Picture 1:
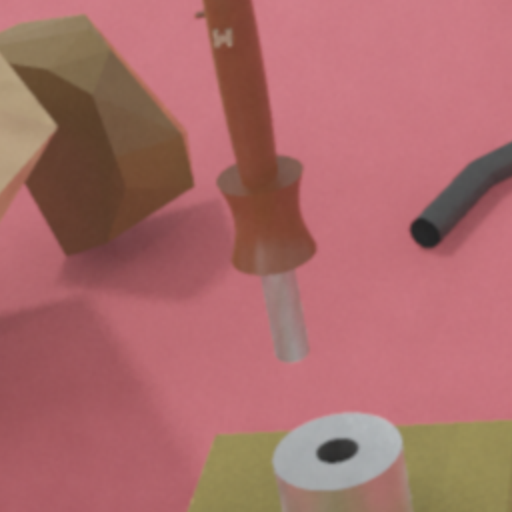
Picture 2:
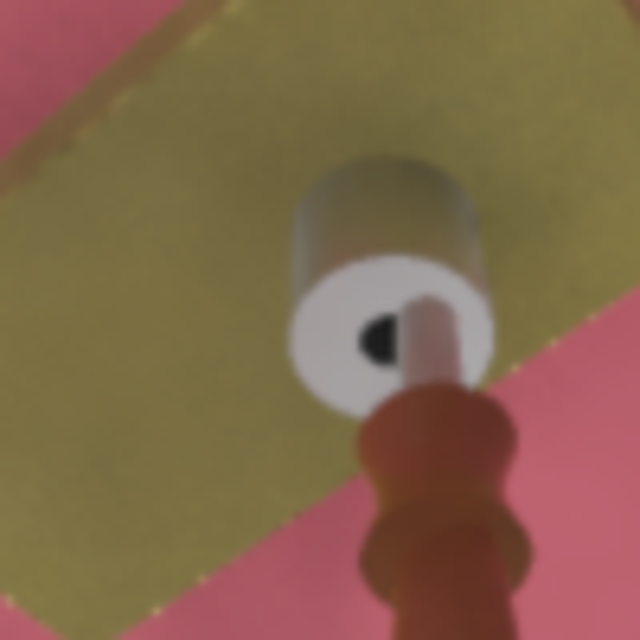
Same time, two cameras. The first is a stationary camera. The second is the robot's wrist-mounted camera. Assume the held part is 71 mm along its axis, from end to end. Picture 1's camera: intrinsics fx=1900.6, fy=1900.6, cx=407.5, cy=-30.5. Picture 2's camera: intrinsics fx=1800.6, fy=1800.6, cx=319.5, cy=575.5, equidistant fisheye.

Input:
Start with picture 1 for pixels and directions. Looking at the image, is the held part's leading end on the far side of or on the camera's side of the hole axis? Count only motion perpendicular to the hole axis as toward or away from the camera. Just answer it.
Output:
far side
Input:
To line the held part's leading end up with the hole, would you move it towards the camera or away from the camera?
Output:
towards
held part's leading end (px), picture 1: (293, 353)
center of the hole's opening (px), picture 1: (337, 450)
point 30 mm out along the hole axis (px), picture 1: (293, 207)
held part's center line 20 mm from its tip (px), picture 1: (263, 194)
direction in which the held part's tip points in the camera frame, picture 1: [0.14, 0.93, 0.34]
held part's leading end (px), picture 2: (426, 319)
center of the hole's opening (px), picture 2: (392, 341)
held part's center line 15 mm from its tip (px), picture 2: (439, 472)
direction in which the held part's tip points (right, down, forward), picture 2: [0.00, -0.69, 0.72]
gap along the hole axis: 8.5 mm
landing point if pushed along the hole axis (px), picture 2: (420, 246)
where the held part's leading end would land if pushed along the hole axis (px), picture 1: (305, 418)
